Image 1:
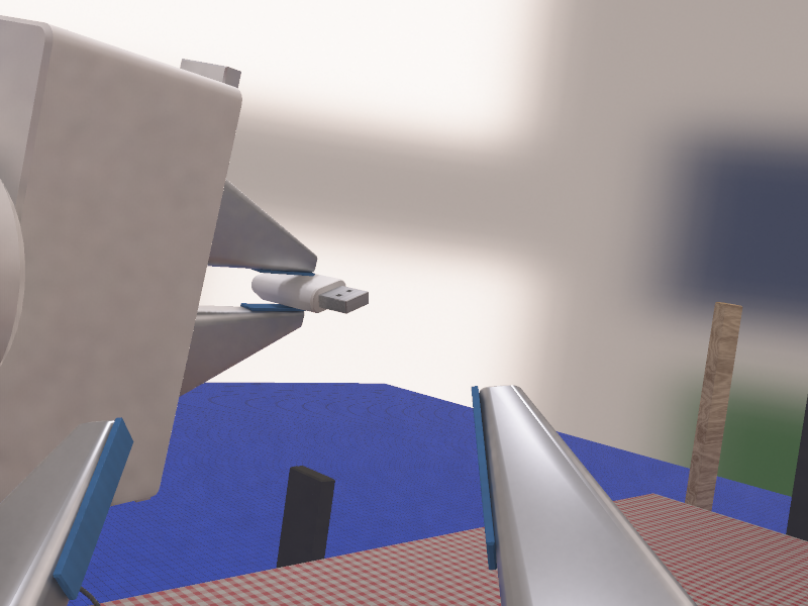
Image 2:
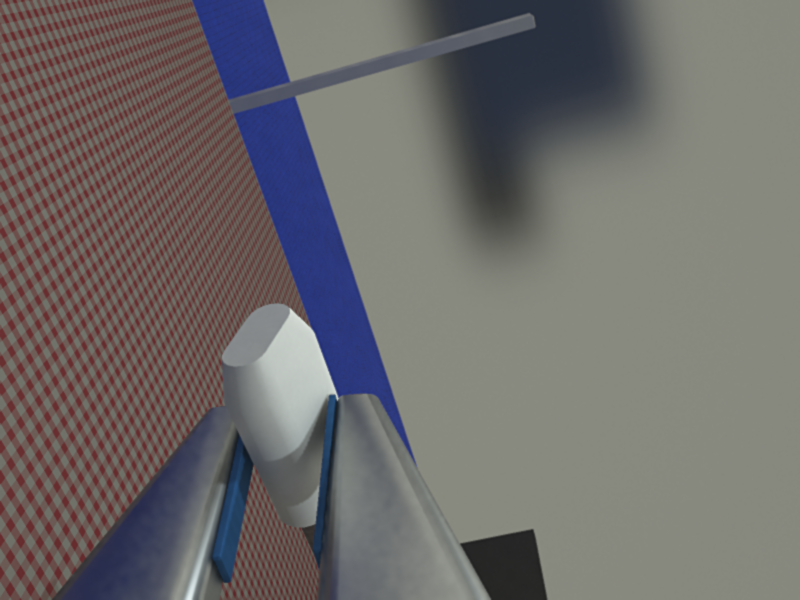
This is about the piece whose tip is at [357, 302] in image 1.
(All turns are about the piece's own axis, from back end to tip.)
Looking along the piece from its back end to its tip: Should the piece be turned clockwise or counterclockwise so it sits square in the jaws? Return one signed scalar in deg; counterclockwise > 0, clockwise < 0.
18
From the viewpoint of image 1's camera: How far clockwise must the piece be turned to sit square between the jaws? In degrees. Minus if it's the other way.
18
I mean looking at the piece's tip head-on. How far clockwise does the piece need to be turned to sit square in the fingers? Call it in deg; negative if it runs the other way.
18
